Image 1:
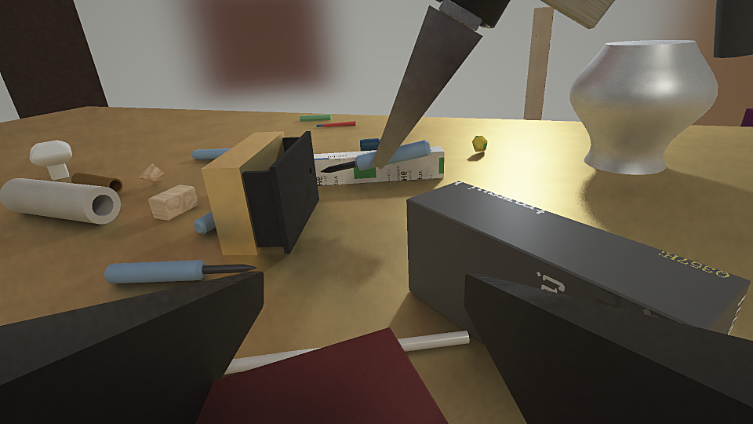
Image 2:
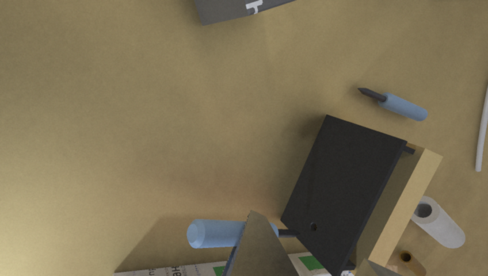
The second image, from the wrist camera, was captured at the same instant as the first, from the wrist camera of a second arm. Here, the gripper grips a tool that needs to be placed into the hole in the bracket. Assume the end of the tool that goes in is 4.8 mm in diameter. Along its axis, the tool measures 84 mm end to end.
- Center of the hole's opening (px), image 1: [310, 171]
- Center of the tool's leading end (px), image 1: [320, 171]
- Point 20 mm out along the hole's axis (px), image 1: [337, 170]
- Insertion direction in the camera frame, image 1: [-0.99, 0.02, 0.10]
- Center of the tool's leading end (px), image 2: [299, 233]
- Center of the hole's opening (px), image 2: [313, 227]
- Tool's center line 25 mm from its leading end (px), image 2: [276, 233]
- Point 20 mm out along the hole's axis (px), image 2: [289, 225]
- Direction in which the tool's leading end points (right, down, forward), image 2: [0.67, 0.26, 0.70]
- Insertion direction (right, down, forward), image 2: [0.83, 0.24, 0.50]
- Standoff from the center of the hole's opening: 6 mm
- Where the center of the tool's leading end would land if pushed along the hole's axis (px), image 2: [306, 233]
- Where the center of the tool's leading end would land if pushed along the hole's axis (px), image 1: [313, 172]
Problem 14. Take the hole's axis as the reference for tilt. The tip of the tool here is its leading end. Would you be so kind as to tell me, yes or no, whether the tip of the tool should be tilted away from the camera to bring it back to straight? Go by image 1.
No
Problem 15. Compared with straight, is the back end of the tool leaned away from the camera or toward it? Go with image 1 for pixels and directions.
Toward the camera
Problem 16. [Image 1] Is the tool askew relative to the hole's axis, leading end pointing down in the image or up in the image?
Down
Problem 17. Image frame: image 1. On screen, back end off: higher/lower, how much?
Higher, 10.2°
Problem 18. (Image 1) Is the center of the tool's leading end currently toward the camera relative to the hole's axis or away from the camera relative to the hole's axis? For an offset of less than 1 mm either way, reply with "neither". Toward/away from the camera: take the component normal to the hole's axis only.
Away
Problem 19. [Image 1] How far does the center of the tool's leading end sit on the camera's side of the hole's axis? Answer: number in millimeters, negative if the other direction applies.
-7
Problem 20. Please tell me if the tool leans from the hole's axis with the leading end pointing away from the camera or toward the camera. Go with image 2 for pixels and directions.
Away
